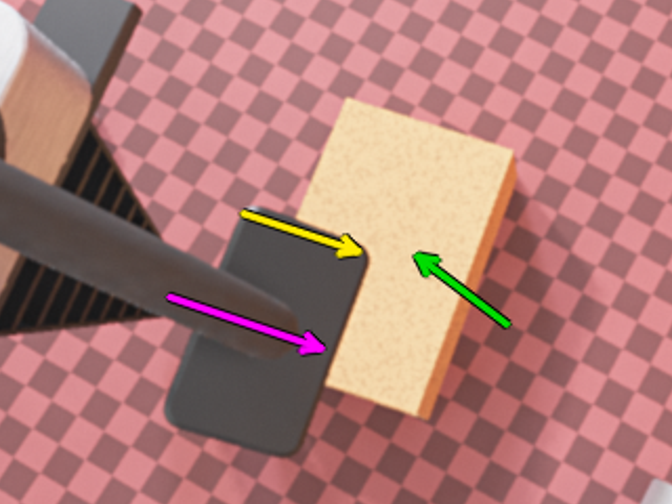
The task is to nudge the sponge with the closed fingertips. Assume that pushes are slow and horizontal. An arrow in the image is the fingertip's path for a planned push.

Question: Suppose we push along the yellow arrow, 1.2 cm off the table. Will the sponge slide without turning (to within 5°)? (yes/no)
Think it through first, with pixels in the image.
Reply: The push goes from (243, 213) to (357, 251).
In the image, it goes mostly right.
The center of mass is at (387, 259).
The push's line passes through the center of mass.
Pushing right, through the center of mass, slides it with almost no turn.
Answer: yes
